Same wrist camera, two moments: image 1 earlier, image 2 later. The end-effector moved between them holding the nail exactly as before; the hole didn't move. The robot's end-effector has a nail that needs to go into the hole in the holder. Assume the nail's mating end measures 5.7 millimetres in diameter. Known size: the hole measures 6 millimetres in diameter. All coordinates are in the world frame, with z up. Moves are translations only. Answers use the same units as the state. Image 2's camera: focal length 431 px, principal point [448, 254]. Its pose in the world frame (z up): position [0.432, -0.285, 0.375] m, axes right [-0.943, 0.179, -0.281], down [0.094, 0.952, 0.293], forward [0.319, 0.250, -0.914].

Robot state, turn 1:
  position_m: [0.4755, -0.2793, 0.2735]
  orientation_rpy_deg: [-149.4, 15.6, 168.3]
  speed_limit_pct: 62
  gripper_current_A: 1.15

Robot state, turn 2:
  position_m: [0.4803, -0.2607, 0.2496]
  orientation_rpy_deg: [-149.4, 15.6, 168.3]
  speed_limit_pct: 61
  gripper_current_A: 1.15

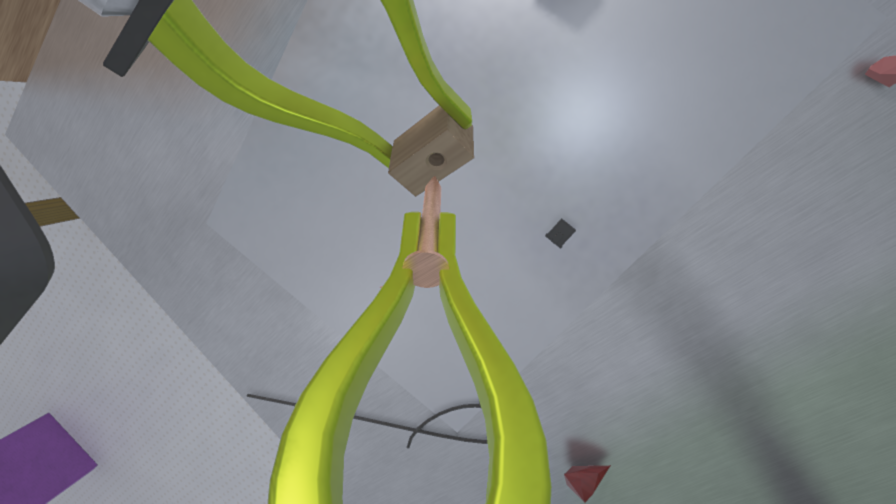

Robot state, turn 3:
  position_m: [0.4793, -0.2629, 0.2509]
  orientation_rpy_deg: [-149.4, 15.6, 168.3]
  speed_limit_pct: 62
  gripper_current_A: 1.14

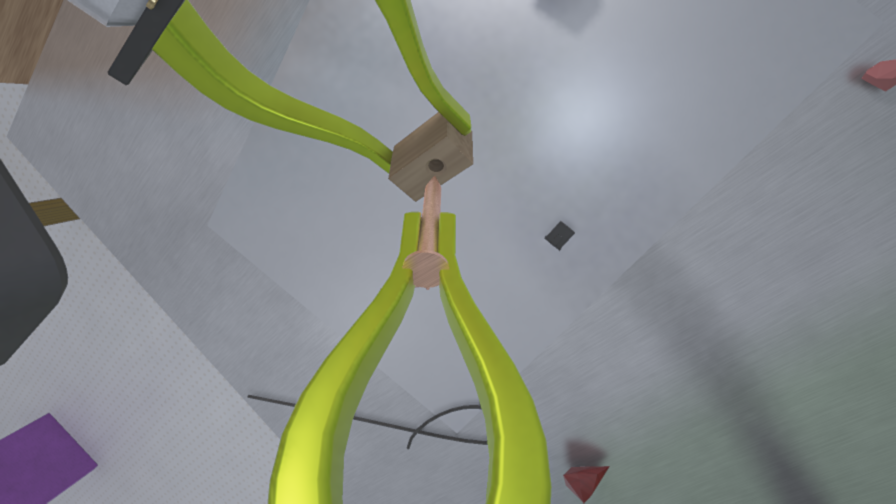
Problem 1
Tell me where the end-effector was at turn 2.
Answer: [0.4803, -0.2607, 0.2496]
